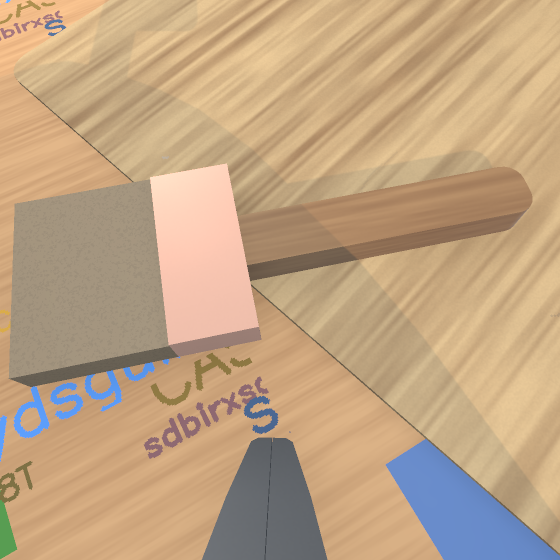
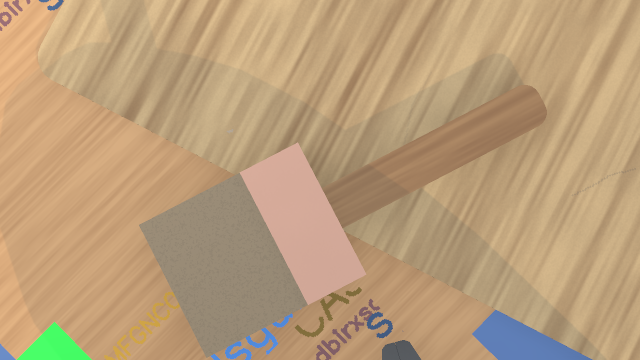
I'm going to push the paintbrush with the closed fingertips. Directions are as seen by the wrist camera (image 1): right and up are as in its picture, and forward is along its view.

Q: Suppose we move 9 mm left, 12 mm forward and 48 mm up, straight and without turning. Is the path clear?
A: No

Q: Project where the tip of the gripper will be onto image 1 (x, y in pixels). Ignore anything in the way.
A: [242, 270]

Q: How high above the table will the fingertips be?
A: 13 mm
